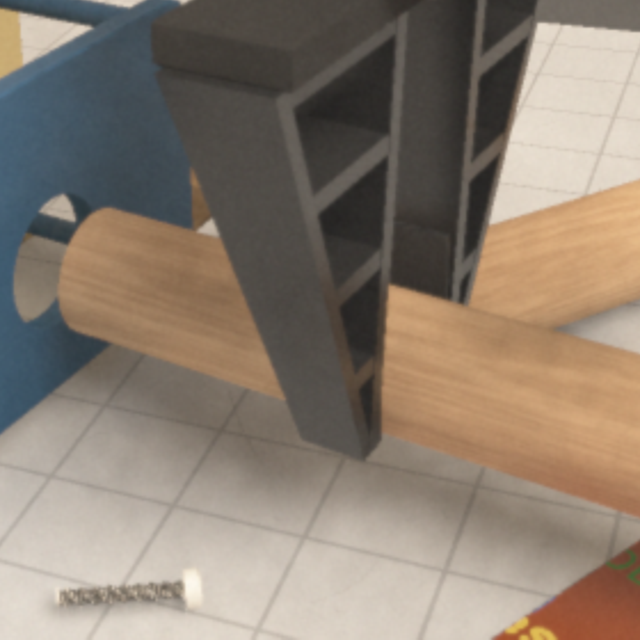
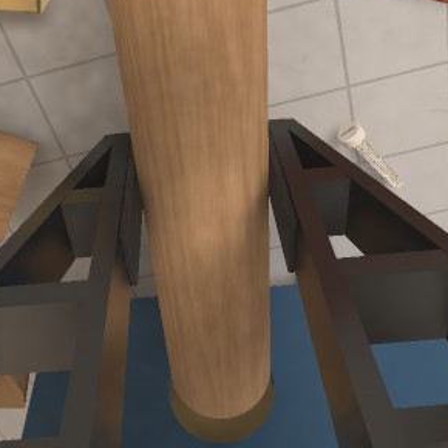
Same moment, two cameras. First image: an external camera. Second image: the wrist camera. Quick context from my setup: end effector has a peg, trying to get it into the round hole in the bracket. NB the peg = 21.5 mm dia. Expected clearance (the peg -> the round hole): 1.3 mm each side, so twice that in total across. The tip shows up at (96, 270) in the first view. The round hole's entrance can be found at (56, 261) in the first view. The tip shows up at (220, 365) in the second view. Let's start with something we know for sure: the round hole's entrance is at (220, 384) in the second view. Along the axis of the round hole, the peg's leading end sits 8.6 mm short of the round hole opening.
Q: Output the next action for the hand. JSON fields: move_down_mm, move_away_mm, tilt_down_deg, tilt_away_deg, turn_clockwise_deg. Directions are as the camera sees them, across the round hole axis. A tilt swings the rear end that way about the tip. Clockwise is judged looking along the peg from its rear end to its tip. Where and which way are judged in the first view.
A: {"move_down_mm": 0.6, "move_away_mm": 0.7, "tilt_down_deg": 0, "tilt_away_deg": 0, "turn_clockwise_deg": 0}
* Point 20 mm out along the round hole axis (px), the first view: (153, 290)
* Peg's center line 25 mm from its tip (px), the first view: (222, 308)
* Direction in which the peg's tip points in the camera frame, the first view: [-0.81, -0.18, 0.55]
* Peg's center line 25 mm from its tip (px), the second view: (213, 288)
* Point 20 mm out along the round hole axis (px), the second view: (215, 328)
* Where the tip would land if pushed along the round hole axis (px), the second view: (222, 388)
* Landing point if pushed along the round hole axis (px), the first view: (55, 257)
